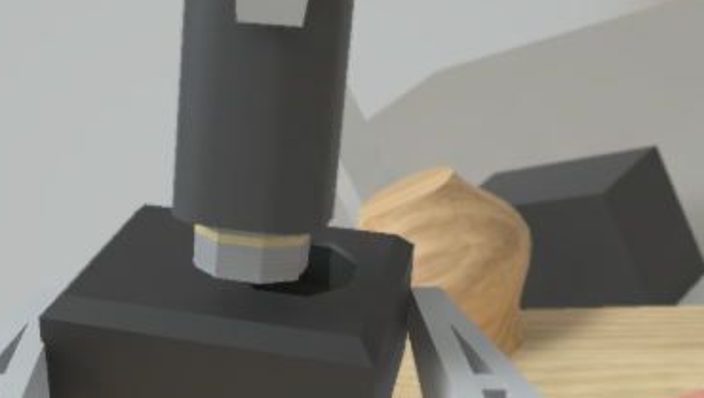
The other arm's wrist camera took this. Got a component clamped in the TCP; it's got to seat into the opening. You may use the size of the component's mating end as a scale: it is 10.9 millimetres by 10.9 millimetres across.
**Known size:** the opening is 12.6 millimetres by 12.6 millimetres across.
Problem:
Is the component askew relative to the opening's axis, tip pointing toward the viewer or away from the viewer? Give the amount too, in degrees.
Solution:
Toward, 12°
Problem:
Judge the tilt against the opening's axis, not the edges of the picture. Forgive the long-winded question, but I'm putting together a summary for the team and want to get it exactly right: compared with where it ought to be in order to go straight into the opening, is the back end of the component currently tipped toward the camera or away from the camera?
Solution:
Away
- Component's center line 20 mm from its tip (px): (265, 70)
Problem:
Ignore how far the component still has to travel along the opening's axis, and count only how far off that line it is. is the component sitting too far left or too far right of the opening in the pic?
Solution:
too far left
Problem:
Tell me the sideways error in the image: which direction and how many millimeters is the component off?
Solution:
Left, 4.8 mm
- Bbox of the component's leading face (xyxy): [197, 254, 302, 283]
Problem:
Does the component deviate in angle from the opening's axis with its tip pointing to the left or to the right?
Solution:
Left
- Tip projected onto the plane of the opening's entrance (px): (250, 296)
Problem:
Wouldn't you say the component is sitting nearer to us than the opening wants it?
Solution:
Yes
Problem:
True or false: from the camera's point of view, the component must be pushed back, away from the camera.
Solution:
True
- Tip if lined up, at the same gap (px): (296, 238)
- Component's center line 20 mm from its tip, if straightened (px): (251, 77)
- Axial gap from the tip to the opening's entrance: 3.3 mm
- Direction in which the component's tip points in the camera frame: [-0.07, 0.97, 0.25]
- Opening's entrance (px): (296, 265)
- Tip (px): (250, 268)
